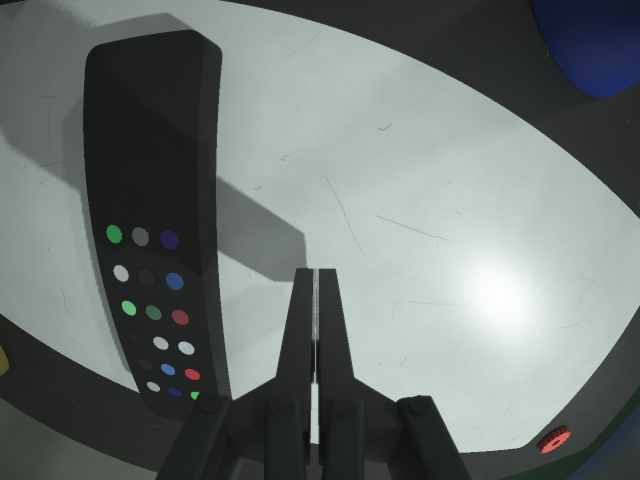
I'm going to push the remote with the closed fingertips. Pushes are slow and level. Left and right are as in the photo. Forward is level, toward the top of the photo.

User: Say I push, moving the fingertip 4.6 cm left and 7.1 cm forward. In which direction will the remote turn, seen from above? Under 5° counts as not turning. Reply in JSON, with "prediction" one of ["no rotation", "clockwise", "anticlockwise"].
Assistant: {"prediction": "anticlockwise"}

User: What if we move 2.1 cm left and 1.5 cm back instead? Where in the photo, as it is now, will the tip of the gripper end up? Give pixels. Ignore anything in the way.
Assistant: (261, 322)

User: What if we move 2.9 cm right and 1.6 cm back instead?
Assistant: (389, 323)

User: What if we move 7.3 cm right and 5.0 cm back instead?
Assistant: (465, 371)

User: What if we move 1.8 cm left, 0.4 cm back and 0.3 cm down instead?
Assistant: (268, 297)
